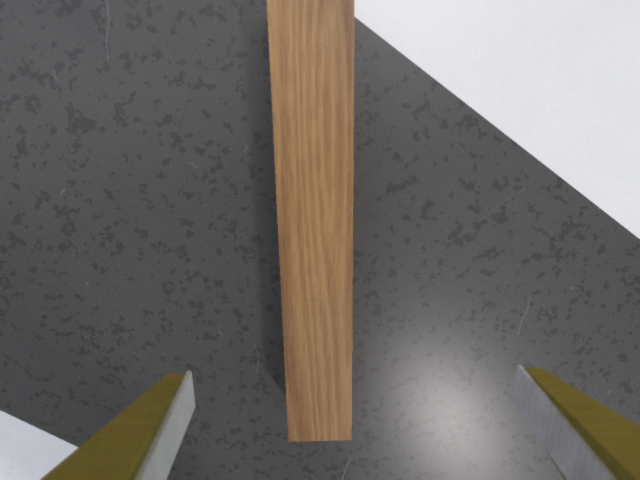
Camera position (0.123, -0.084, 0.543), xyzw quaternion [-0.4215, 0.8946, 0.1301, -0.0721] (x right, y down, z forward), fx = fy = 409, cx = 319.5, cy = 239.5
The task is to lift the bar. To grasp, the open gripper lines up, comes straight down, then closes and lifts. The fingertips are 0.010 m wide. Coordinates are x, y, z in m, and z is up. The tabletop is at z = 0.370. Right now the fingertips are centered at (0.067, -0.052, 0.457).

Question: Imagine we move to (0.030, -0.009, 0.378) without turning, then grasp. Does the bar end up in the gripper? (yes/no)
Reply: yes
